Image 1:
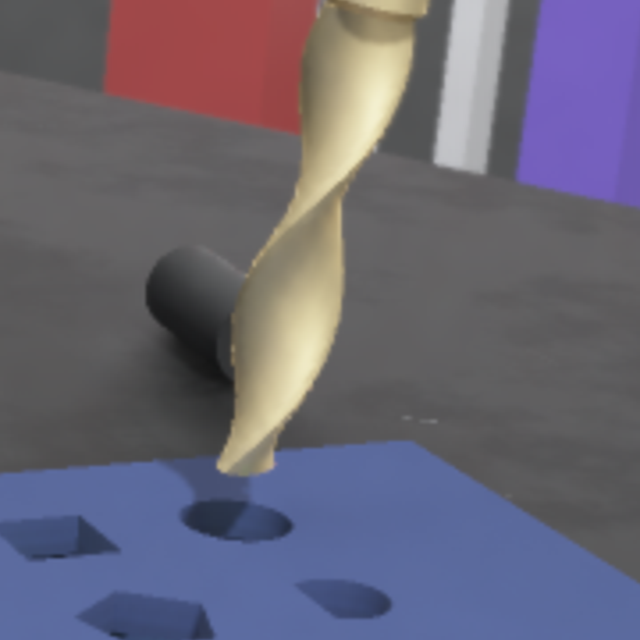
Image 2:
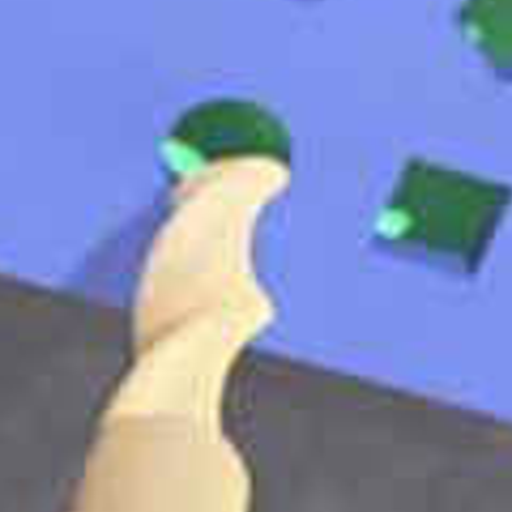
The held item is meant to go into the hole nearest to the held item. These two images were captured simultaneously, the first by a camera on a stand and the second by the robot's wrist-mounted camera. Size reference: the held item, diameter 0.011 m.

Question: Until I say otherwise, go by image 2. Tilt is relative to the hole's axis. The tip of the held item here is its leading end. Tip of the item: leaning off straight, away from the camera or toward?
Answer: Away
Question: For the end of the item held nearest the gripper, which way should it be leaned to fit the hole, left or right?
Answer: right
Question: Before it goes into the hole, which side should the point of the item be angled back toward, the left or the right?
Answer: It should be angled back toward the left.
